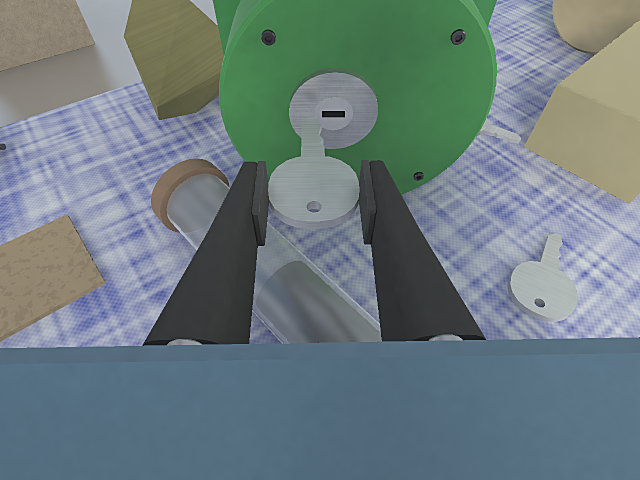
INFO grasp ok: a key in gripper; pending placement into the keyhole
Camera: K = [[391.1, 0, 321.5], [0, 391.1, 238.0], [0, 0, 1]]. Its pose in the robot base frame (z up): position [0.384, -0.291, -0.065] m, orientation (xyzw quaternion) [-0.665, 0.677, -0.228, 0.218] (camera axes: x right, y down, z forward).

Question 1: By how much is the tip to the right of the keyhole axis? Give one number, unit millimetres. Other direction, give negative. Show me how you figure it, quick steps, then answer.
Tip at (313, 119), keyhole at (333, 114)
Gap along the axis ≈ 6.5 mm
Pushed straight in, it lands at (312, 107)
Its miss has a component of 20.4 px to the left
Scale that way ≈ 2.95 px/mm
Offset = 20.4 / 2.95 = 6.9 mm
Final answer: -6.9
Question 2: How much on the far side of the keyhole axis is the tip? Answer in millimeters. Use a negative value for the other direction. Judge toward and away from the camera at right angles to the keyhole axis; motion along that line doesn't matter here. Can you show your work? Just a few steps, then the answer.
Tip at (313, 119), keyhole at (333, 114)
Gap along the axis ≈ 6.5 mm
Pushed straight in, it lands at (312, 107)
Its miss has a component of 8.1 px nearer to the camera
Scale that way ≈ 2.54 px/mm
Offset = 8.1 / 2.54 = 3.2 mm
Final answer: -3.2
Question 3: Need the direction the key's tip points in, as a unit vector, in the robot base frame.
[1.00, 0.00, 0.00]
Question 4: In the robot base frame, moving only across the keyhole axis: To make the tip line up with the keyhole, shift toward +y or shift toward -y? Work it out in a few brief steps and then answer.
Move to the right ≈ 6.9 mm, along [0.00, -1.00, 0.04]
Move further from the camera ≈ 3.2 mm, along [0.00, -0.04, -1.00]
y: 6.9 × -1.0 + 3.2 × -0.04 = -7.0 mm
Final answer: -y
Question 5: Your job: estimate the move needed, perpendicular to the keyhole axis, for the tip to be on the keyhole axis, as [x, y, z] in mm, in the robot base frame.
[0.0, -7.0, -2.9]
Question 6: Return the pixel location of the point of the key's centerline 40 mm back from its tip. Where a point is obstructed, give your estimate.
(314, 212)
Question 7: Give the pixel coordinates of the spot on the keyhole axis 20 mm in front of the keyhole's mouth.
(336, 153)
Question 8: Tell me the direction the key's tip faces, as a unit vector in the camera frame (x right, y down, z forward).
[-0.02, -0.80, 0.60]
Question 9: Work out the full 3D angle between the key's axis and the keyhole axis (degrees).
0 degrees
